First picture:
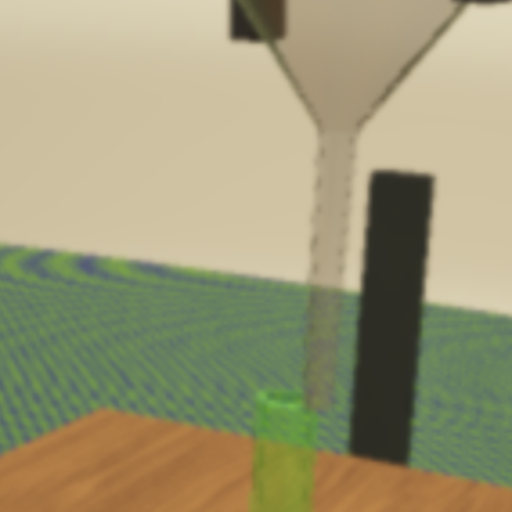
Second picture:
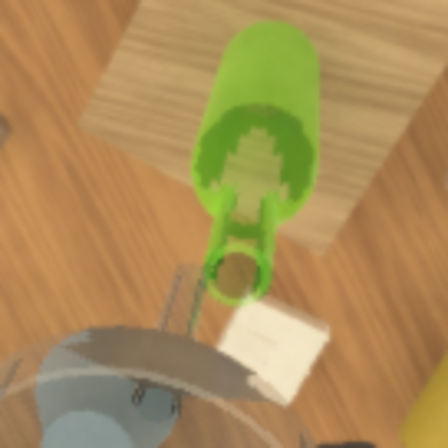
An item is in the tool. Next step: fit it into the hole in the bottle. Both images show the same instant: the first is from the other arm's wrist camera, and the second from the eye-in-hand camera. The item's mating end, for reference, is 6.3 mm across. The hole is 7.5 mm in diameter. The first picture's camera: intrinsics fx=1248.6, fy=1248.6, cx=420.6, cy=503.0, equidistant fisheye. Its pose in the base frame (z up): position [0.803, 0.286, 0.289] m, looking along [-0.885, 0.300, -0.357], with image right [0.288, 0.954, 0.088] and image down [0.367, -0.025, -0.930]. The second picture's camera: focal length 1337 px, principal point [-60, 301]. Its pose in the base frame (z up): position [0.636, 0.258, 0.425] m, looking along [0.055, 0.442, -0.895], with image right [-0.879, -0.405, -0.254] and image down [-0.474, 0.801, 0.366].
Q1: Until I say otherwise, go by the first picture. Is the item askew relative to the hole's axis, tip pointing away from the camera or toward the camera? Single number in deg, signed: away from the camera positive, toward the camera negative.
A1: 0
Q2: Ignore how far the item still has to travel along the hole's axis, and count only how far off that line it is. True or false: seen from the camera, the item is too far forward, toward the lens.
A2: True
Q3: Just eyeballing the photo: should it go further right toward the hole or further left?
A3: It should go further left.
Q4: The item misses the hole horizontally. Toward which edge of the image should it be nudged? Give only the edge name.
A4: left
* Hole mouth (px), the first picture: [287, 396]
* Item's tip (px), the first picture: [317, 406]
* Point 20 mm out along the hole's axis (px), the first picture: [294, 278]
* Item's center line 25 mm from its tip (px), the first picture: [328, 253]
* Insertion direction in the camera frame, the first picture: [-0.09, 0.93, 0.36]
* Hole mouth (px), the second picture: [236, 276]
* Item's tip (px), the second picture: [189, 278]
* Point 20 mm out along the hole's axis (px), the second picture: [228, 327]
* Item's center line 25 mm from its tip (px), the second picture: [172, 343]
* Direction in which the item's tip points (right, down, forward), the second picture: [0.26, -0.37, 0.89]
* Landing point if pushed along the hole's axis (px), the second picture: [190, 277]
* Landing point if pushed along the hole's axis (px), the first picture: [317, 407]
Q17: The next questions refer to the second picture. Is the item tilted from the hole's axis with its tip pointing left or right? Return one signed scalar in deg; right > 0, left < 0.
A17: 0
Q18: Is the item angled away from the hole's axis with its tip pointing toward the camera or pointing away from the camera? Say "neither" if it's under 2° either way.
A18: neither
